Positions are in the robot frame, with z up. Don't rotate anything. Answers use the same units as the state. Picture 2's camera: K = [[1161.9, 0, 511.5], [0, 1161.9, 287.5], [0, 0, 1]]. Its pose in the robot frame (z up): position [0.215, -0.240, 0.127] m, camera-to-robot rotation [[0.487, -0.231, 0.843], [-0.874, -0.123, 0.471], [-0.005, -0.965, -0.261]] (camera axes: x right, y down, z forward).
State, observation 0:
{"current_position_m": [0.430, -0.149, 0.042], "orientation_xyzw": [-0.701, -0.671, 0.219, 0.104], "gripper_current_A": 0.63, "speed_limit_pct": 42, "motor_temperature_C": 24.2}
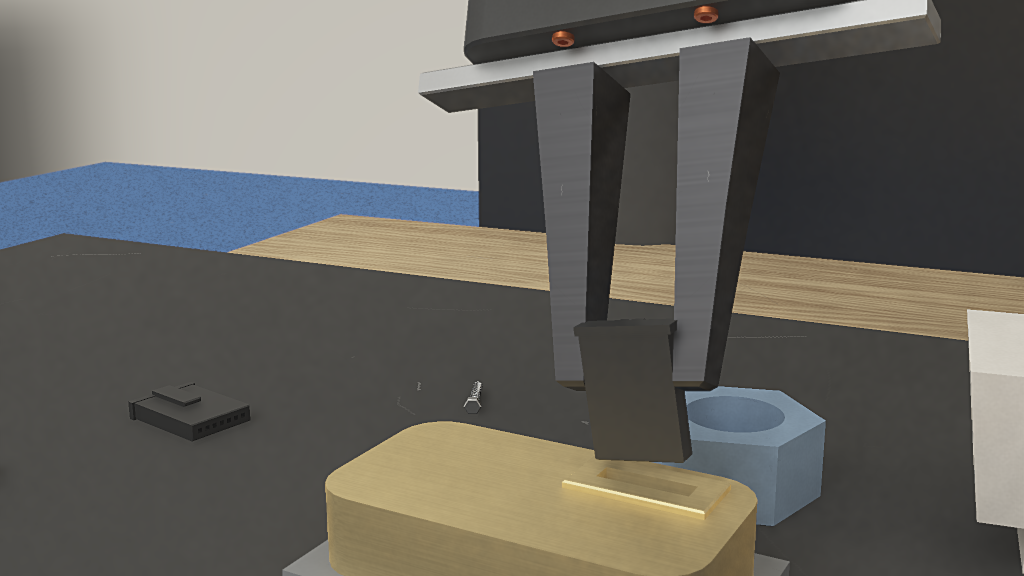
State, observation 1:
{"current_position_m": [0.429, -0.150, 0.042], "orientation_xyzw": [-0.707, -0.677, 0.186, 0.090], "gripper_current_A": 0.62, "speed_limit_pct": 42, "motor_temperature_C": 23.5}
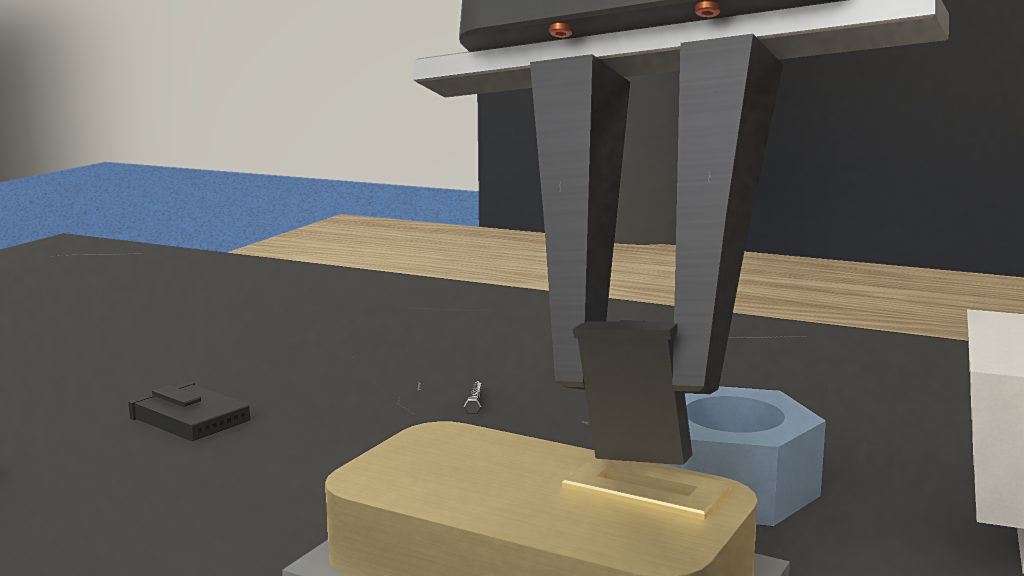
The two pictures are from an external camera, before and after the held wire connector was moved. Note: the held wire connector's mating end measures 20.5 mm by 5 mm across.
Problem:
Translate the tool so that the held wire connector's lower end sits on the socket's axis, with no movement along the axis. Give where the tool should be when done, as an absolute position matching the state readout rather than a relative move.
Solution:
[0.425, -0.153, 0.042]
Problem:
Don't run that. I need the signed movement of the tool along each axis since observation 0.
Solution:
[-0.001, -0.001, 0.000]
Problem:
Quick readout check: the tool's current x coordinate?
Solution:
0.429
